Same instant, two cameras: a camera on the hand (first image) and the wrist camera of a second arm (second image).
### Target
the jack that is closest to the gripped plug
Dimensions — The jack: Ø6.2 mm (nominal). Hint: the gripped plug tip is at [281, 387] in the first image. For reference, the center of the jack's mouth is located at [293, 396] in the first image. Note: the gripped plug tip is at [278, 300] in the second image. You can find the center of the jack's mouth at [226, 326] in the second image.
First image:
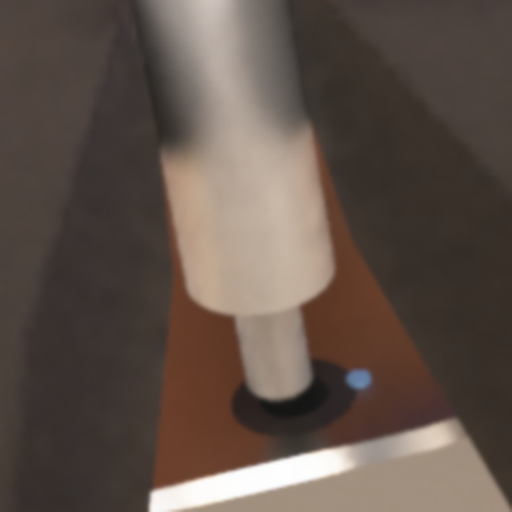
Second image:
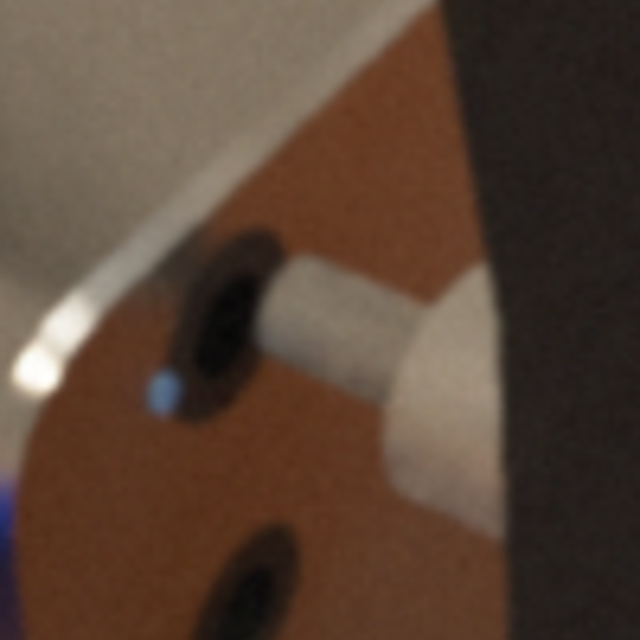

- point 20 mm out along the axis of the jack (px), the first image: [246, 190]
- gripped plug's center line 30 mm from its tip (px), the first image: [221, 65]
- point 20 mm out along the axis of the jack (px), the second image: [558, 468]
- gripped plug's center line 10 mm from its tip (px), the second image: [439, 372]
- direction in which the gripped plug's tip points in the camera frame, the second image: [-0.85, -0.35, 0.40]
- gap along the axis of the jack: 2.7 mm
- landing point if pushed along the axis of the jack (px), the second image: [235, 282]
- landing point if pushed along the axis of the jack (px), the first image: [287, 414]
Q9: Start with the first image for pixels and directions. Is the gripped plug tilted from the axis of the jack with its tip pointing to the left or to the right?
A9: left
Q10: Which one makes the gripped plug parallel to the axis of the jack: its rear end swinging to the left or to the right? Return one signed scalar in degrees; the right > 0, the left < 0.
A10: -2.4
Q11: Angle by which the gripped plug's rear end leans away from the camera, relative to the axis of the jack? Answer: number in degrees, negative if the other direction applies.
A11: -0.9
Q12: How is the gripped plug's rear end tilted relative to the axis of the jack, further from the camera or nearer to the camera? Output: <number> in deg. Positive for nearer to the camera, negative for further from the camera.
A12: 0.9
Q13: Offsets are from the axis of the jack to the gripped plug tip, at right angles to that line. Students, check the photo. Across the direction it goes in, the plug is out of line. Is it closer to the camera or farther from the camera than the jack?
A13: Closer
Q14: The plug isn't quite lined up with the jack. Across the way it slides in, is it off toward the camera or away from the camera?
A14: toward
